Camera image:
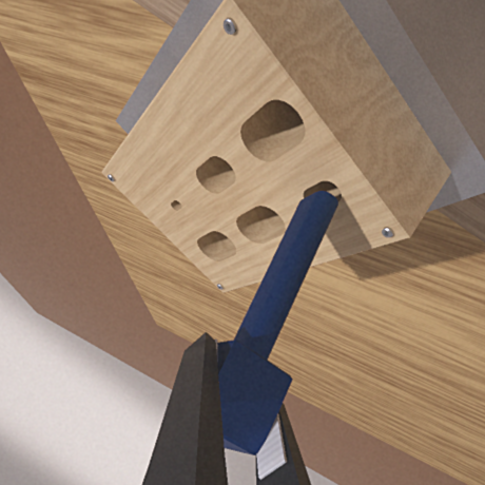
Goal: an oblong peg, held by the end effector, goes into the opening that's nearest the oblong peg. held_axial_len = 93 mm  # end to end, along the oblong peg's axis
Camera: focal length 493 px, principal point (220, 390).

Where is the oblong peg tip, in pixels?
(318, 204)

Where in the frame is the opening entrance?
(321, 195)

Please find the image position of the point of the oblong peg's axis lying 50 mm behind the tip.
(263, 321)

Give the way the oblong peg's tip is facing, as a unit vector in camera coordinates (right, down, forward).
[0.42, -0.88, 0.21]

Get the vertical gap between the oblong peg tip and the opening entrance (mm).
3.5 mm

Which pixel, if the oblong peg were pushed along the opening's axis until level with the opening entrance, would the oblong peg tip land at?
(322, 197)

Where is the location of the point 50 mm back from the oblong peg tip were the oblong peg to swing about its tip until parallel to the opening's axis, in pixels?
(243, 307)

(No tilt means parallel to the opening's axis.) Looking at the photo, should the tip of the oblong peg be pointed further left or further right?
It should be pointed further right.

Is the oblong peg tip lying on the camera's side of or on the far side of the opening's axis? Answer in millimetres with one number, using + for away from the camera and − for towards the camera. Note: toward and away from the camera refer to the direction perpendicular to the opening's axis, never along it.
0.3

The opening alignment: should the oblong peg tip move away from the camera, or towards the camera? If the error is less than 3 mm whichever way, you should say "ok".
ok

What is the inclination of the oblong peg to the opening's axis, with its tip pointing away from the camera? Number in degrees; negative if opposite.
-2

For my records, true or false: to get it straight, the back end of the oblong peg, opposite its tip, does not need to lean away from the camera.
True

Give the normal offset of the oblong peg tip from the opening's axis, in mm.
0.8 mm
